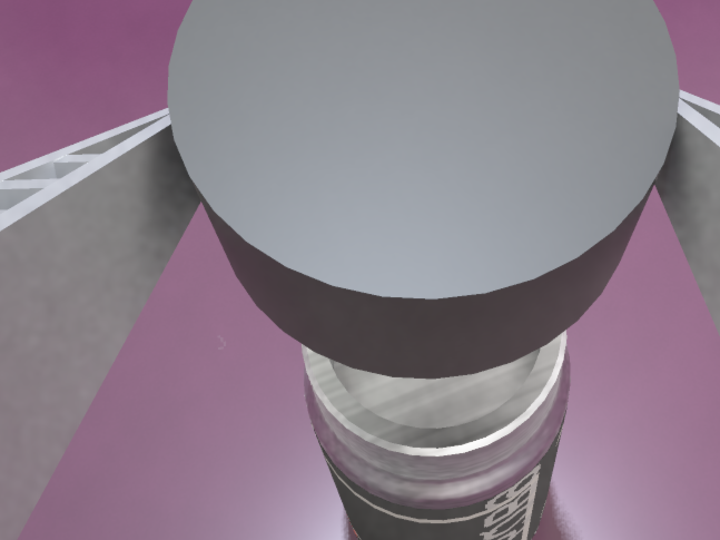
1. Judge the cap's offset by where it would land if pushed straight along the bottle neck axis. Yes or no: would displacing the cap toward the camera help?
No
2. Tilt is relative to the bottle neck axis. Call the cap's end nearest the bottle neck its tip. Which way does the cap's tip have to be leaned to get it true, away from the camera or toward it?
Toward
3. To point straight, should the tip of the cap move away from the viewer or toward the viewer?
toward
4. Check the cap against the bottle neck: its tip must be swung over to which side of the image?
Right
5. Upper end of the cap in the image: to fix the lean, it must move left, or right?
left
